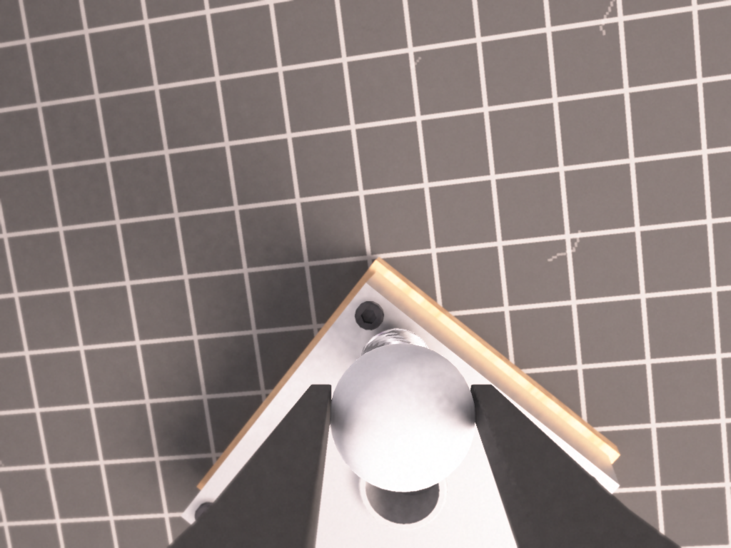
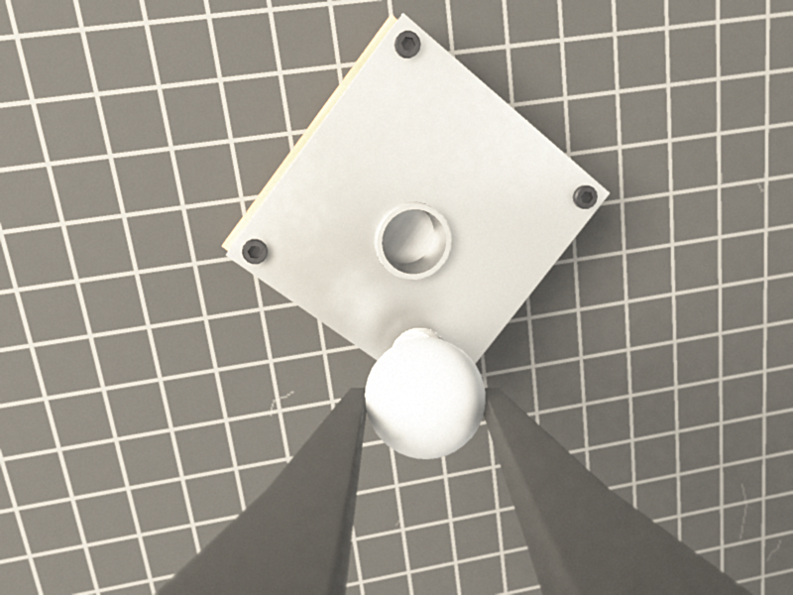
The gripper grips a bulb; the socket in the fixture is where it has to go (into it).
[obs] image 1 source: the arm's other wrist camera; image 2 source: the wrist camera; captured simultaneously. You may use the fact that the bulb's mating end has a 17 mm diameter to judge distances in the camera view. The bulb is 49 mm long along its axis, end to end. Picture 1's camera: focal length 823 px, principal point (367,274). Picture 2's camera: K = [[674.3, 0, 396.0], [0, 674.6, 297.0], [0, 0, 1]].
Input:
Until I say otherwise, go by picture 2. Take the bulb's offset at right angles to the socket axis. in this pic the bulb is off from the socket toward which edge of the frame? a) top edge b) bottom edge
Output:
b
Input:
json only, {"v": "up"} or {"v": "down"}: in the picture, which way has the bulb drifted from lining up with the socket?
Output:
{"v": "down"}
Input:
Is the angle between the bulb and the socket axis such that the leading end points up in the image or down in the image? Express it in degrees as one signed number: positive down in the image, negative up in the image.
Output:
2.1
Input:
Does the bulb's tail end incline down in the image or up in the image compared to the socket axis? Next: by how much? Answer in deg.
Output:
Up, 2.1°
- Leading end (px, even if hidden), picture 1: (396,362)
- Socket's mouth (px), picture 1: (402,489)
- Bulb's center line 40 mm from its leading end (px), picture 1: (403,426)
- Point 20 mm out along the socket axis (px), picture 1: (391,526)
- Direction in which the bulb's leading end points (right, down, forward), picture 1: [0.00, -0.19, 0.98]
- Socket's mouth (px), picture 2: (414,242)
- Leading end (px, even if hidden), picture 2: (419,355)
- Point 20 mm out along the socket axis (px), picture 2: (428,253)
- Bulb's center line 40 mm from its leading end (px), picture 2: (426,405)
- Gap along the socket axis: 2 mm
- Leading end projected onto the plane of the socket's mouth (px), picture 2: (418,353)
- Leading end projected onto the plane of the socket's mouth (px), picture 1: (397,359)
